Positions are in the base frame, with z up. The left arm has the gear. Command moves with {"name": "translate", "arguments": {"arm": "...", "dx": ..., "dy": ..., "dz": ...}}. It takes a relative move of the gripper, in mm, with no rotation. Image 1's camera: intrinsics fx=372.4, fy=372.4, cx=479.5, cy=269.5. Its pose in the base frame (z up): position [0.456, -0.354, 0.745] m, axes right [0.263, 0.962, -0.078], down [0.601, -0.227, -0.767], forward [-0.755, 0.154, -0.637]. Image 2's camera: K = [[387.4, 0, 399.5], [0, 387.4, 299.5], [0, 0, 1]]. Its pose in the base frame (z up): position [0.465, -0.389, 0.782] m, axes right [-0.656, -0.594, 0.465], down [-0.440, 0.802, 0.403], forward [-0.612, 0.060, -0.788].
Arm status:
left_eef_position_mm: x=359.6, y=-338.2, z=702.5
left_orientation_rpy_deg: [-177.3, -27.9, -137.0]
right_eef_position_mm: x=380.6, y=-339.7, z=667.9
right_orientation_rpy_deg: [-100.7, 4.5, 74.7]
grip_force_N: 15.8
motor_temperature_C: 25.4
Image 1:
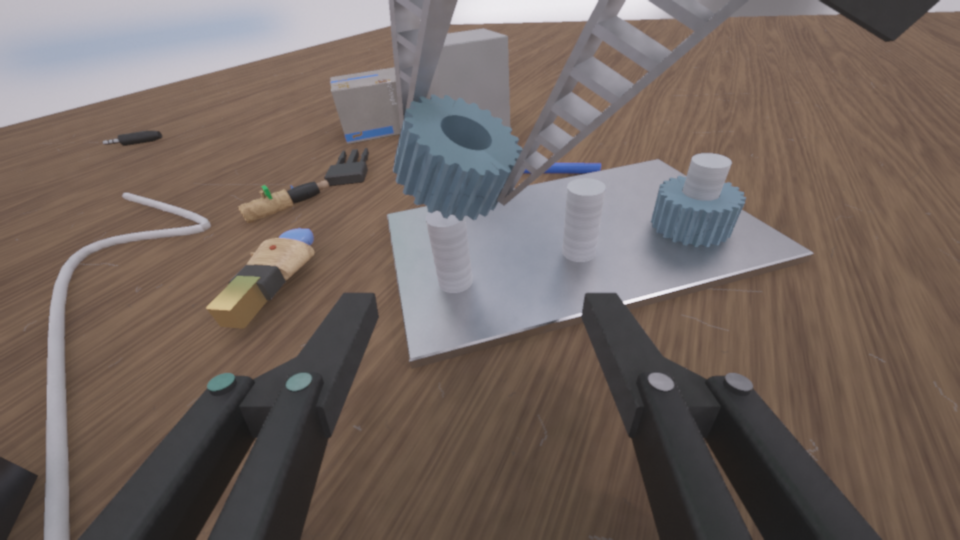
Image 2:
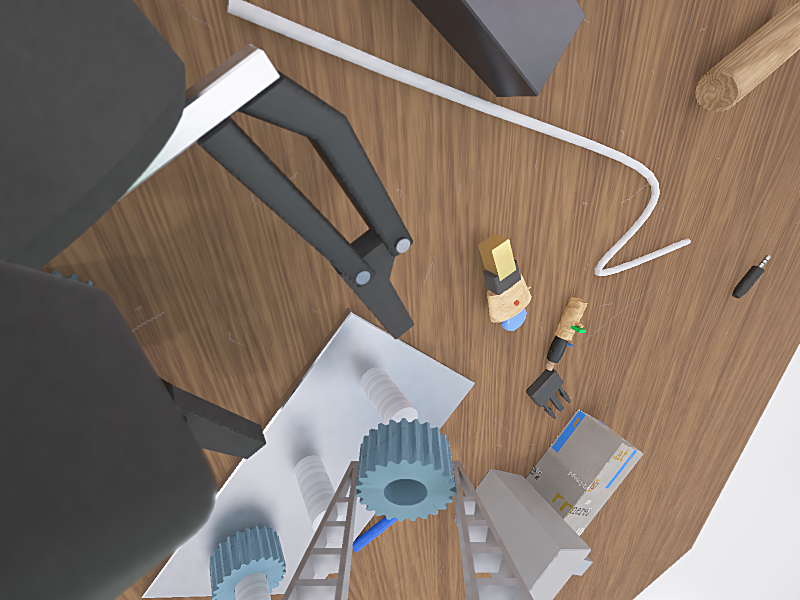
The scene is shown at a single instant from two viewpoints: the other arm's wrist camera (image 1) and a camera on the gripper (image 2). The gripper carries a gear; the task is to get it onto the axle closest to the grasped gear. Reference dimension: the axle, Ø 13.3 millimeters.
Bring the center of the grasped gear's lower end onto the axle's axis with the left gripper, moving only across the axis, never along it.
{"name": "translate", "arguments": {"arm": "left", "dx": -11.1, "dy": -1.3, "dz": 0.0}}
